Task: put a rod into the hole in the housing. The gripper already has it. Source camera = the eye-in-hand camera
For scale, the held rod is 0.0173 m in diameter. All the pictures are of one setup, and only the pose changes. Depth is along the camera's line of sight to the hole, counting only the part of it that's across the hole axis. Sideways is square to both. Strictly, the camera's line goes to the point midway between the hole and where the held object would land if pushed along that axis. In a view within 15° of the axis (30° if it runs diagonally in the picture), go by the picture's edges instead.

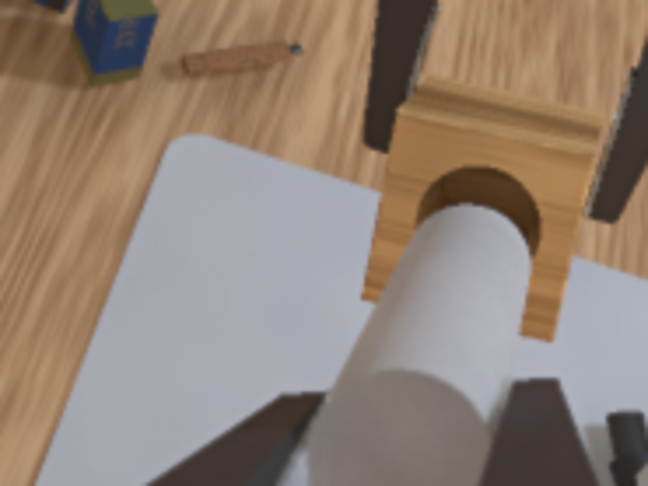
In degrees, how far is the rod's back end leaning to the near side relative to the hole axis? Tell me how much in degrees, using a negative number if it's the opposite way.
+3

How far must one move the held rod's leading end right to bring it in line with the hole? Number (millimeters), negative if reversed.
-0.9
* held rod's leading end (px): (467, 266)
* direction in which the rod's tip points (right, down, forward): [-0.01, -0.14, 0.99]
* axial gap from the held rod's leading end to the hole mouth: 12.2 mm

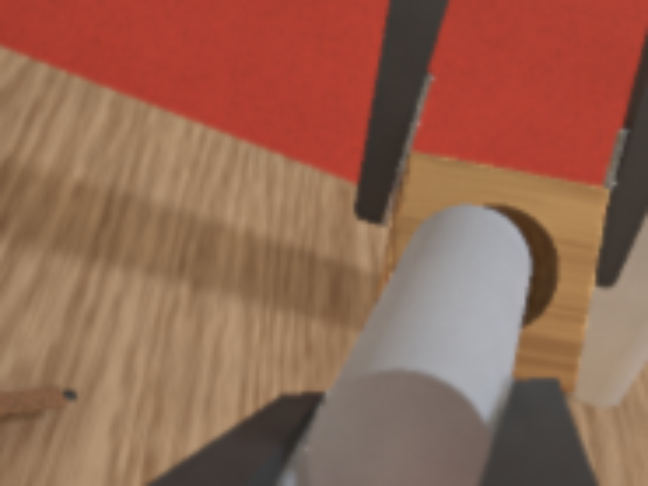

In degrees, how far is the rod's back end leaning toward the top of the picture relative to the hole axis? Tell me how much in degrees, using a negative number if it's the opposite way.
-18

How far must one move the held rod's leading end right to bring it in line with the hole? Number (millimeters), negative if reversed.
+4.4
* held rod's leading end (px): (467, 266)
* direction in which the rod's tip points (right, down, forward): [-0.01, -0.14, 0.99]

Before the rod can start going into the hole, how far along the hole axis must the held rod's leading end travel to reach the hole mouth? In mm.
Hard to tell from nearly end-on: roughly 0 to 22 mm. A look from the side would settle it.

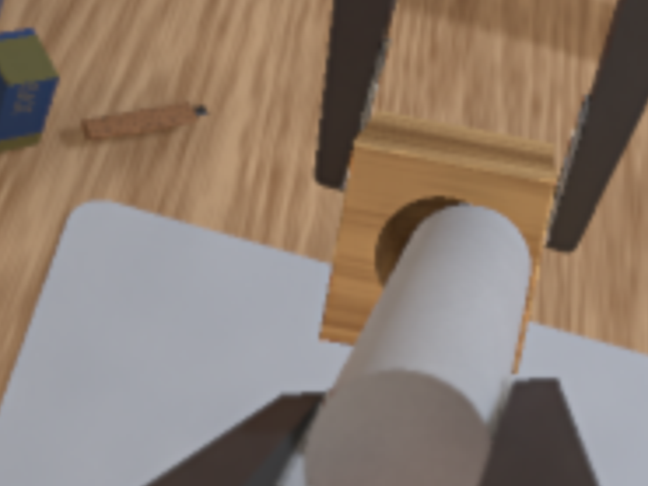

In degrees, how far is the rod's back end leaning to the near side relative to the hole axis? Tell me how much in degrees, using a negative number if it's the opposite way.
-1

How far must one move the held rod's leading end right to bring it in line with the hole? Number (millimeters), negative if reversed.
-4.1
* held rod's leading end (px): (467, 266)
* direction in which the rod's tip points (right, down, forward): [-0.01, -0.14, 0.99]
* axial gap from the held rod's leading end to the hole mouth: 9.2 mm

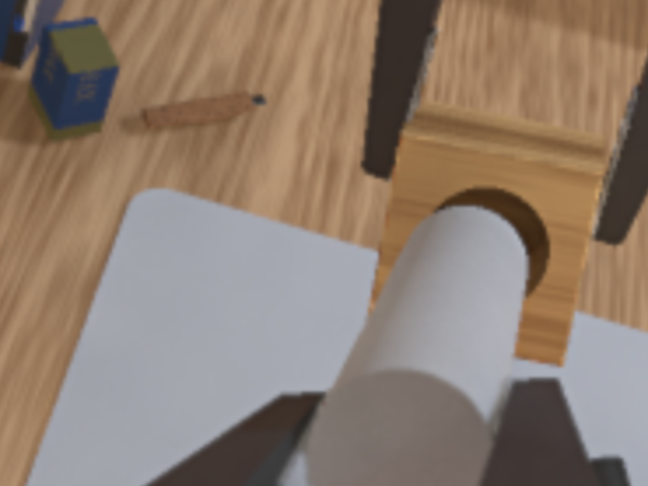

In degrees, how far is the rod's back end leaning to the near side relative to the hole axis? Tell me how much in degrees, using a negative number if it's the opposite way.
0

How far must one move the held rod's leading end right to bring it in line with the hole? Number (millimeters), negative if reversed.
+2.0
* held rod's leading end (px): (464, 267)
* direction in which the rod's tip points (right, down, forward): [-0.02, -0.14, 0.99]
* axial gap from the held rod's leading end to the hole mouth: 8.0 mm
